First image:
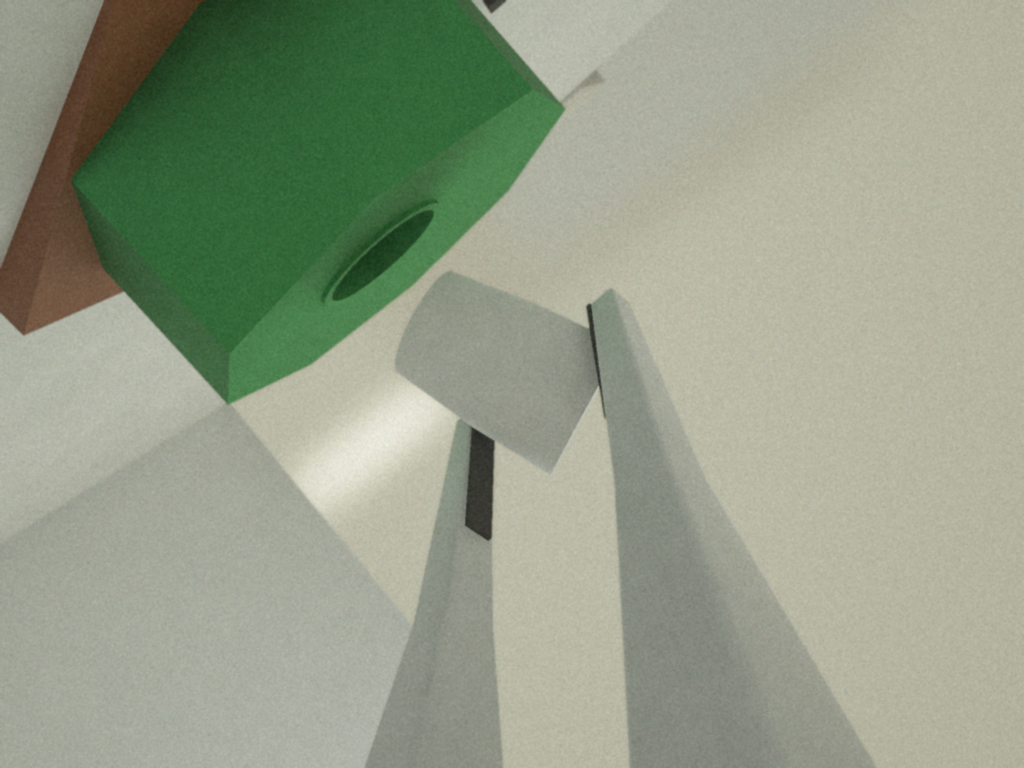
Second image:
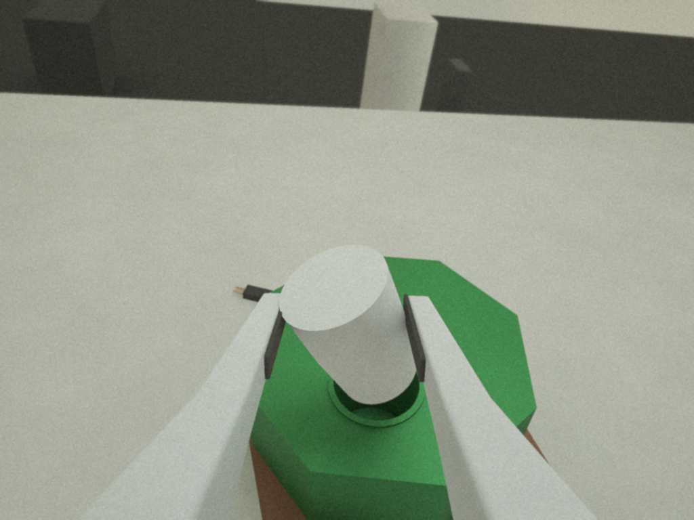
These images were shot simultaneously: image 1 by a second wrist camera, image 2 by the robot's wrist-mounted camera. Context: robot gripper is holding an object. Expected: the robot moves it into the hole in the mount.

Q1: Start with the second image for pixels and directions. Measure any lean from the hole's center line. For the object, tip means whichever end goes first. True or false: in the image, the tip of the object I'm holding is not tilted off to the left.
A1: True
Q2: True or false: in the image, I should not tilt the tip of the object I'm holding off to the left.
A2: False
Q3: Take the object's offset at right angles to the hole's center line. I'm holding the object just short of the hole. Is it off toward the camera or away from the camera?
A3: It's off toward the camera.
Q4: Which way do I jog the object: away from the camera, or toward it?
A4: away
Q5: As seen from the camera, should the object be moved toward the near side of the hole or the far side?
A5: far
